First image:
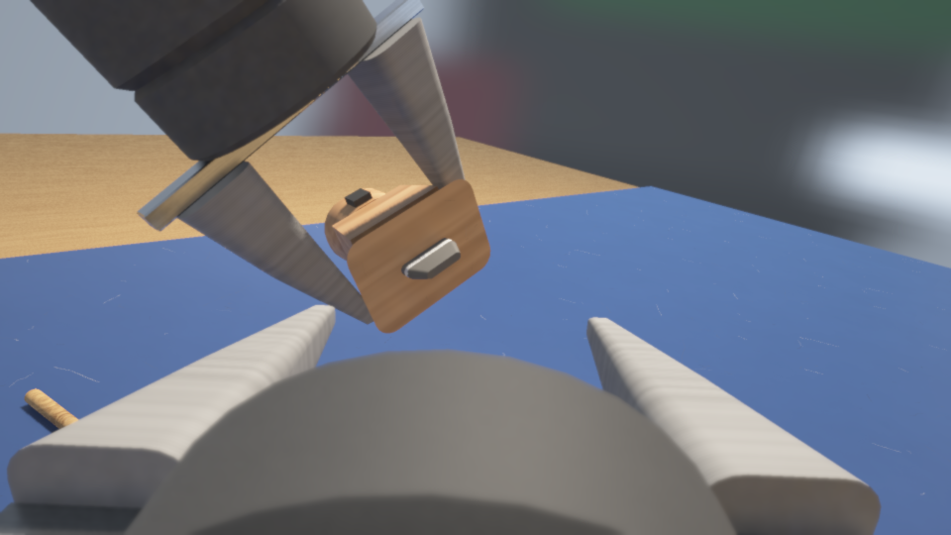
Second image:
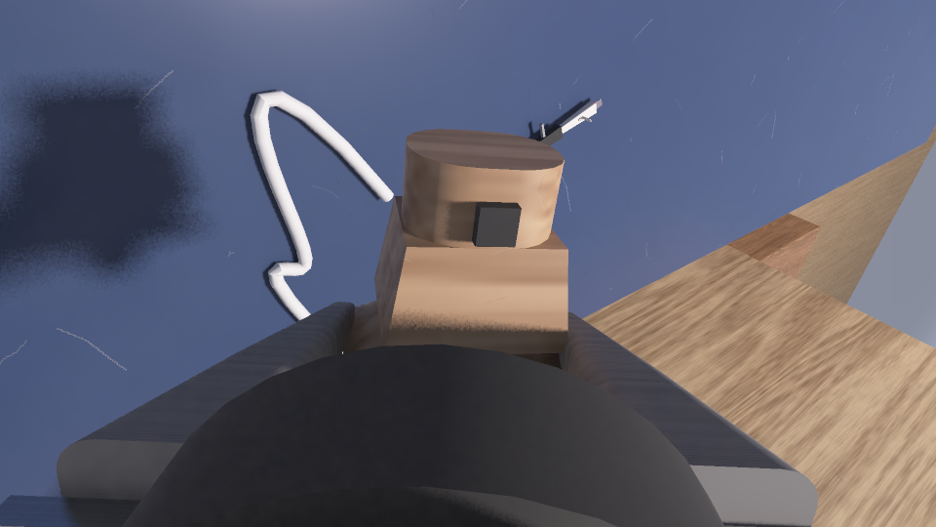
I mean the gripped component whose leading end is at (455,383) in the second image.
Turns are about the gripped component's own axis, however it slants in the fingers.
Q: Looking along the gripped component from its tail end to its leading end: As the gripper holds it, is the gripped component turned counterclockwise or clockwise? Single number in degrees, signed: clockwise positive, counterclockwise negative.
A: -12

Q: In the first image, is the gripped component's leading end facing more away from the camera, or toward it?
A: toward
